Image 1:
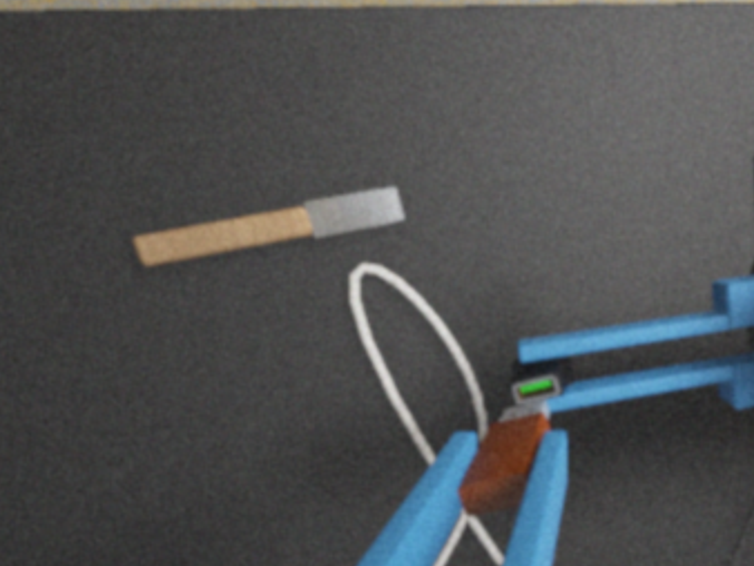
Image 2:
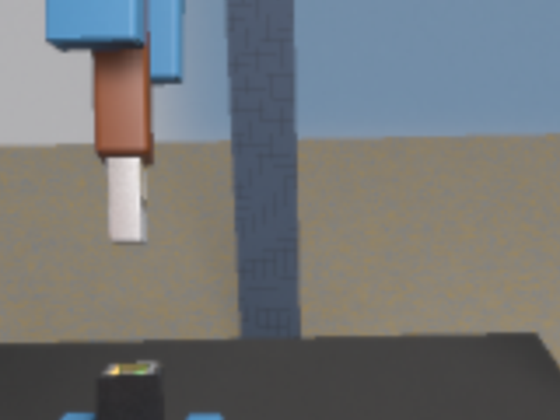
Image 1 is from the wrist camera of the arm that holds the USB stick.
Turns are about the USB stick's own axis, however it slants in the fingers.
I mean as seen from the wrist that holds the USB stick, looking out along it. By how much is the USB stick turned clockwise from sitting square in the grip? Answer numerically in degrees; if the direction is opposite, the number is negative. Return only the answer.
-13.7
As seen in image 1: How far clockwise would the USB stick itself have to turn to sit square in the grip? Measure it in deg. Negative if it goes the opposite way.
+13.7
